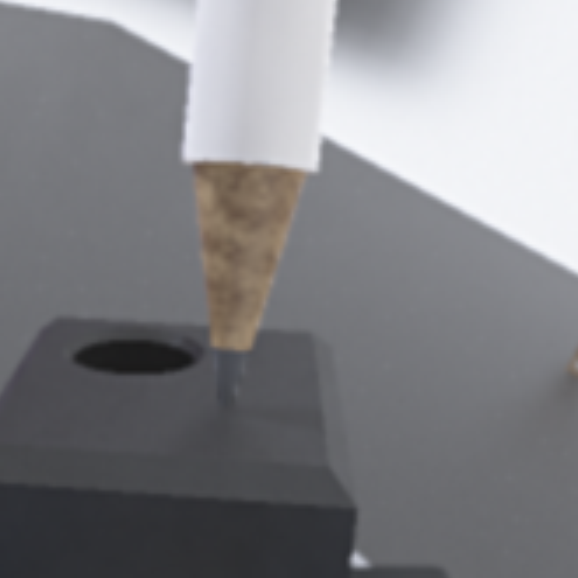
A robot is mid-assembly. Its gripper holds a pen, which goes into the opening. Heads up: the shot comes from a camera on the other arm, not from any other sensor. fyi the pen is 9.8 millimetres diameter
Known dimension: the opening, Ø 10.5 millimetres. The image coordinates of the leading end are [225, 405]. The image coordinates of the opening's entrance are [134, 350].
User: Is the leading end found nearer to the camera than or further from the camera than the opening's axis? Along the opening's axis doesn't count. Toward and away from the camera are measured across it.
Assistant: nearer
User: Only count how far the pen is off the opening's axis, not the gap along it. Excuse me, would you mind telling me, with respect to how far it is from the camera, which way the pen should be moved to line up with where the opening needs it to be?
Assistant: Farther from the camera
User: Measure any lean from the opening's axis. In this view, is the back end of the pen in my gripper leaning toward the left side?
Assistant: No
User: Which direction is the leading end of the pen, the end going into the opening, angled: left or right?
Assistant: left
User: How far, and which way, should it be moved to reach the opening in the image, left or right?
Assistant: 7 mm left
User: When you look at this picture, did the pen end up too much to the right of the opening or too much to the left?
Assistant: right
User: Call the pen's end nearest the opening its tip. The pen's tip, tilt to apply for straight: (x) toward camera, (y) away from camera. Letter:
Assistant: y
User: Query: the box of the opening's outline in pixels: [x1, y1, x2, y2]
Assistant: [73, 330, 195, 371]
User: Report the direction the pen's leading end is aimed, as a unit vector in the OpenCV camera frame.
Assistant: [-0.09, 0.99, 0.13]
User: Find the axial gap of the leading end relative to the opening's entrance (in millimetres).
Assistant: 0 mm
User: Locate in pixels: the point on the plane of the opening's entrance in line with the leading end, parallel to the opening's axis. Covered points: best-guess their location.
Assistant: [225, 409]
